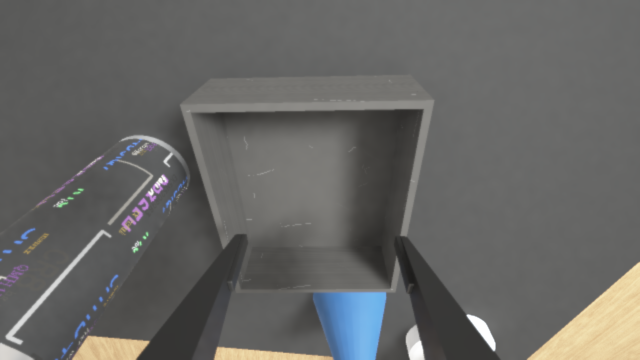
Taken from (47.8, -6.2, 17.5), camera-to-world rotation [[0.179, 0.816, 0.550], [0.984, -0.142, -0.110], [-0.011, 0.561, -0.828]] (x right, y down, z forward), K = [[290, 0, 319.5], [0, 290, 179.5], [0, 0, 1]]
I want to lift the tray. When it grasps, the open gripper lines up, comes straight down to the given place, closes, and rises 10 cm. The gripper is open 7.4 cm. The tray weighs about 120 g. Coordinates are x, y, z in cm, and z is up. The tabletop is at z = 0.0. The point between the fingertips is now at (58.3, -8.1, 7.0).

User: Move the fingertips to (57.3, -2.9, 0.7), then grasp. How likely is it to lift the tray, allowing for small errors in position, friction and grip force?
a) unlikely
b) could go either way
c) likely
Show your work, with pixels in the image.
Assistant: Open fingertips: (342, 146) and (457, 147)
Their height above the table: 0.7 cm
Way in: clear.
The fingers overlap it by 3.7 cm from their tips.
Width at the pads: 0.3 cm
Once gripped, the pads press on it head-on.
Weight: about 120 g
Center of mass: (313, 190), 6.3 cm horizontally from the middle of where it's gripped
The pads can hold that.
Answer: c
